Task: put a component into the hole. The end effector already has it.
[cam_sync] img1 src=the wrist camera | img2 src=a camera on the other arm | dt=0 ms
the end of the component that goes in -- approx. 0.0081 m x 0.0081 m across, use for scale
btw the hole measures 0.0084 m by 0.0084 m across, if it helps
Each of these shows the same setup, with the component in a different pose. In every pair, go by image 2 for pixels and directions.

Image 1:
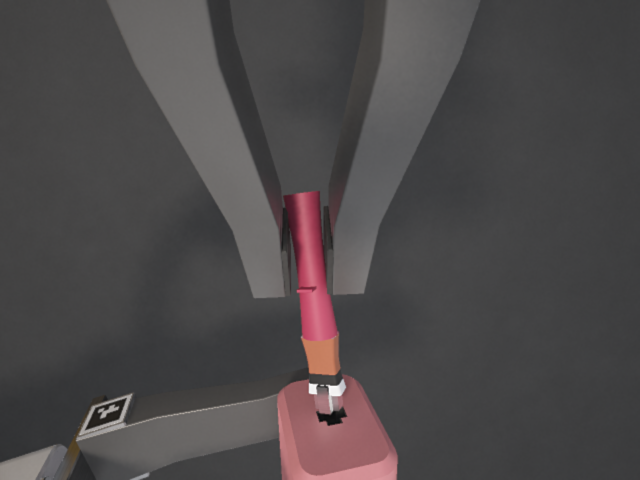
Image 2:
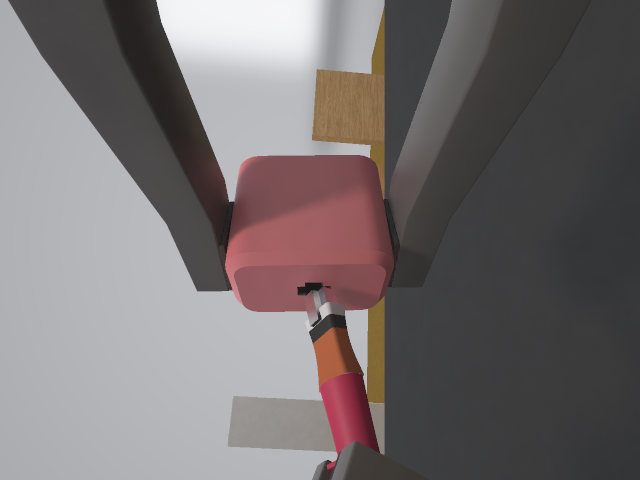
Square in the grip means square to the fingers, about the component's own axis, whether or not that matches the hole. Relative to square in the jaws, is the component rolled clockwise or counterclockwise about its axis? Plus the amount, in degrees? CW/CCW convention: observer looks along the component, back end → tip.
24 degrees clockwise
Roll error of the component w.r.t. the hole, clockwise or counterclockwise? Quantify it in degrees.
35 degrees clockwise
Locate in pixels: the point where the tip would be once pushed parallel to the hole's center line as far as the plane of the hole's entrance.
(319,290)
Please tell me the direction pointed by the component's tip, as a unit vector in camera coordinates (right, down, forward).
[-0.21, -0.74, 0.64]

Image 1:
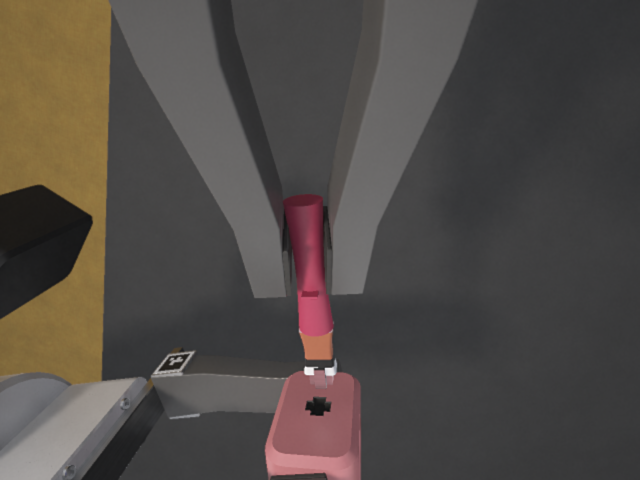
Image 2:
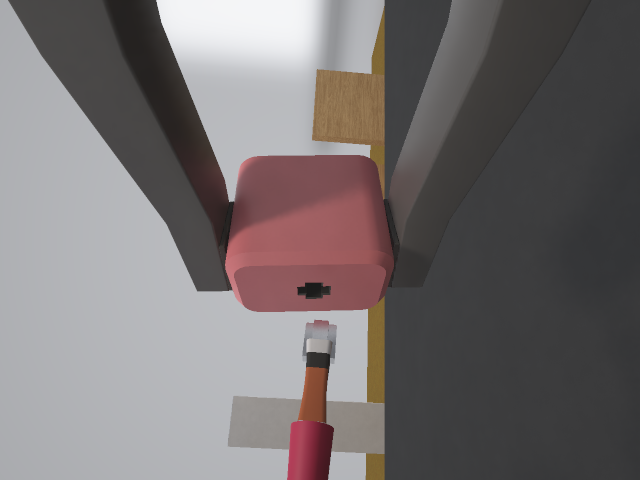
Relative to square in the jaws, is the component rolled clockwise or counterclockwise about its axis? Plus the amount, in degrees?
9 degrees clockwise
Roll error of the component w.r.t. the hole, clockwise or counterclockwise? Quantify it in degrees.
1 degree counterclockwise
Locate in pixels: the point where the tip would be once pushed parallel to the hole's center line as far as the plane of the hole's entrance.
(320,293)
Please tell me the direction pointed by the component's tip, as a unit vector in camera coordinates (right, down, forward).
[0.09, -0.78, 0.62]

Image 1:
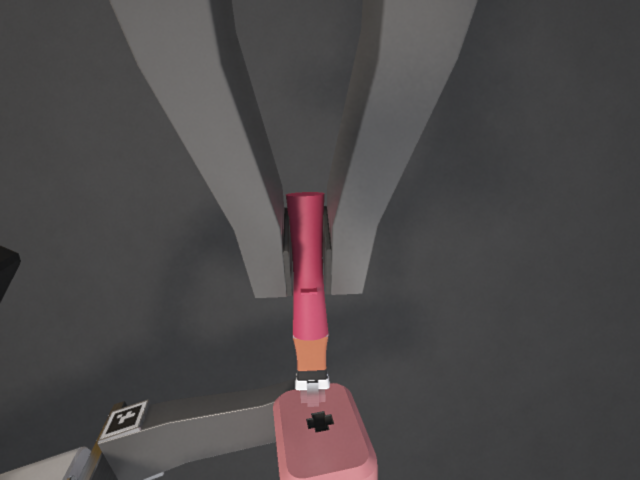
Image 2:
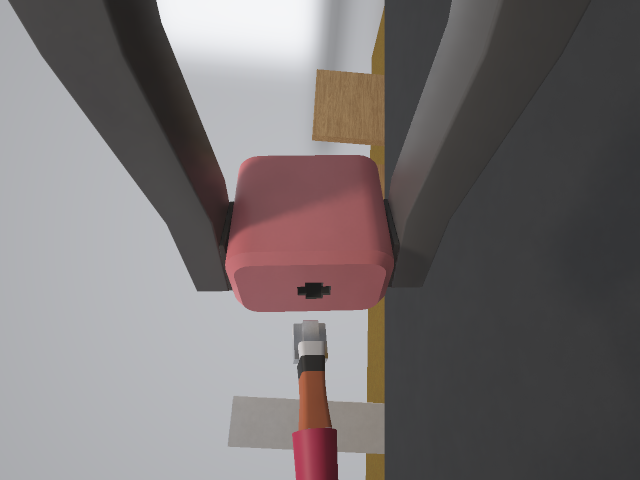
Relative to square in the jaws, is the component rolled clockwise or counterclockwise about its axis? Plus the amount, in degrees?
0 degrees
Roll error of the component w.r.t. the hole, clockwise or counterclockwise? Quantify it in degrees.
8 degrees clockwise
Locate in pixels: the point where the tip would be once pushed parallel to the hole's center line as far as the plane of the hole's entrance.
(307,287)
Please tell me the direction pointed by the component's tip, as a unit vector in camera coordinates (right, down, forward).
[-0.07, -0.82, 0.56]
